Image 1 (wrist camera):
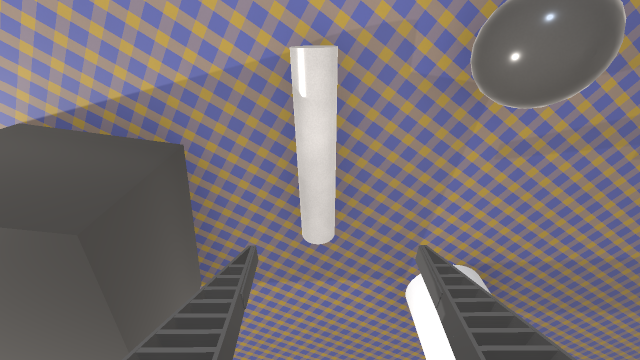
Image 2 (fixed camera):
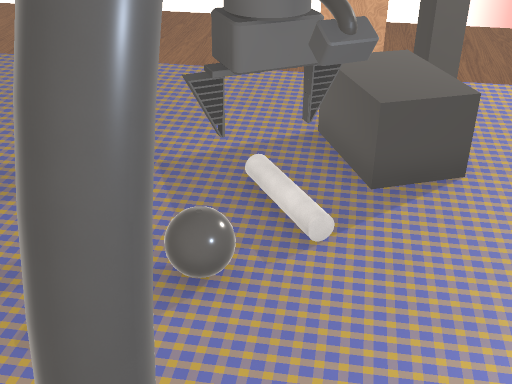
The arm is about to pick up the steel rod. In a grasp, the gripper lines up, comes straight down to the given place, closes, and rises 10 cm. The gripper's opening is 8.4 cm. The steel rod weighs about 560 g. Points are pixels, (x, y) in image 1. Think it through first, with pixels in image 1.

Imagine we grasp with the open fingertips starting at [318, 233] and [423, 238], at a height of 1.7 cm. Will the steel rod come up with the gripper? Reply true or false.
Way in: a finger hits the steel rod at [318, 236].
Answer: false
